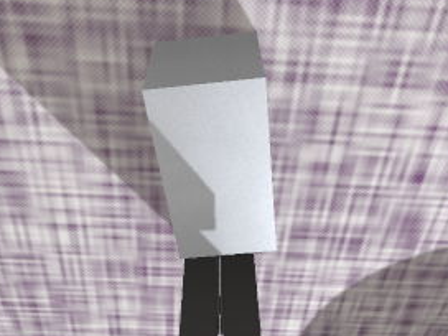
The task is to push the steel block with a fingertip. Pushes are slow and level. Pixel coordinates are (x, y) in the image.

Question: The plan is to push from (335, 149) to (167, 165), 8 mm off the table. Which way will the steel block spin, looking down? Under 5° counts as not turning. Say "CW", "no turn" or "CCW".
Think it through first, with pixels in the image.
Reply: In the image, it goes mostly left.
The center of mass is at (216, 148). Projected to the push's height, it's at (216, 136).
The push's line passes below the center of mass.
Pushing left, below the center of mass, turns it clockwise.
Answer: CW
